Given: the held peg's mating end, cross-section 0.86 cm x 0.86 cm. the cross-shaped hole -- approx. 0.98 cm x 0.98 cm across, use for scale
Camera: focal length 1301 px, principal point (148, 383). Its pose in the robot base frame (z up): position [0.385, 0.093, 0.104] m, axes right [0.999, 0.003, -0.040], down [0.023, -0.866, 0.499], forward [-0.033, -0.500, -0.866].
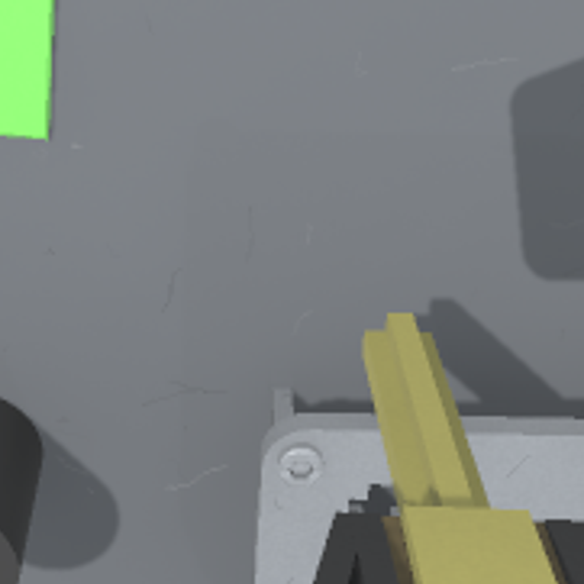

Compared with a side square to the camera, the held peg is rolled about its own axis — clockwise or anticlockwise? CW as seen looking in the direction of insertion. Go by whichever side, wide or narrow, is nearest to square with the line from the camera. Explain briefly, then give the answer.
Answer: Across its leading end, its midline runs from (363, 341) to (429, 343)
Square to the camera, that would run from (364, 351) to (428, 333)
So it's rolled about 20° clockwise
Answer: Clockwise
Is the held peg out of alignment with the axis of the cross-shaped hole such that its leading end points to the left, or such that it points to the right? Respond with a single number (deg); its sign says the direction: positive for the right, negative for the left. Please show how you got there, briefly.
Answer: Leading end at (396, 342)
50 mm back along its center line: (462, 575)
If it were straight, that would be at (459, 582)
The difference has a component of 4.4 px to the right
At about 10.43 px/mm, that's 4.4 / 10.43 = 0.4 mm
Its rear end leans asin(0.4 / 50) = 0° that way
Answer: 0
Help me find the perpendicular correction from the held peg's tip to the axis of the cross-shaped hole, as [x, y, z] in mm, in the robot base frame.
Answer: [1.7, -31.8, 0.0]
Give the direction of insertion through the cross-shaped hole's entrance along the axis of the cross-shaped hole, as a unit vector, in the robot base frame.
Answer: [0.00, 0.00, -1.00]
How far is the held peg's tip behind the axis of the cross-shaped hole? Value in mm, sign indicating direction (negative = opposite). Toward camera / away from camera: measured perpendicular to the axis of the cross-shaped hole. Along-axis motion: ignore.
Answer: -31.1
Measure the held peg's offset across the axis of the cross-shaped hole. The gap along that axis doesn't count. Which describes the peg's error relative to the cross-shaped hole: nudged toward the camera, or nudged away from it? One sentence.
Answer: It's nudged toward the camera.
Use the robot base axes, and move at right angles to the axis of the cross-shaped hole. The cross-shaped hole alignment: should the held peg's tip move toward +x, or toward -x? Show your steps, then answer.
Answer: Move to the right ≈ -7.1 mm, along [0.96, 0.28, 0.00]
Move away from the viewer ≈ 31.1 mm, along [0.28, -0.96, 0.00]
x: -7.1 × 0.96 + 31.1 × 0.28 = 1.9 mm
Answer: +x
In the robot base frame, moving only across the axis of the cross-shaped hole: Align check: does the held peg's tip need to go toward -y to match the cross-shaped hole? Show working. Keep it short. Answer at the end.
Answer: Move to the right ≈ -7.1 mm, along [0.96, 0.28, 0.00]
Move away from the viewer ≈ 31.1 mm, along [0.28, -0.96, 0.00]
y: -7.1 × 0.28 + 31.1 × -0.96 = -31.8 mm
Answer: Yes
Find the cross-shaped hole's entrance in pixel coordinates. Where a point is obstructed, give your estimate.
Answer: (381, 512)
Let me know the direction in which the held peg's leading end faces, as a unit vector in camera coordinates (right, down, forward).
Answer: [0.04, -0.48, 0.87]
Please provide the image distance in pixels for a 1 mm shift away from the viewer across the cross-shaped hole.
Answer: 5.5
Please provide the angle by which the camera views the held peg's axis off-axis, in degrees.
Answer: 28
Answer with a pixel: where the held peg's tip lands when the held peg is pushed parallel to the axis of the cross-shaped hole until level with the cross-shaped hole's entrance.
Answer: (390, 320)
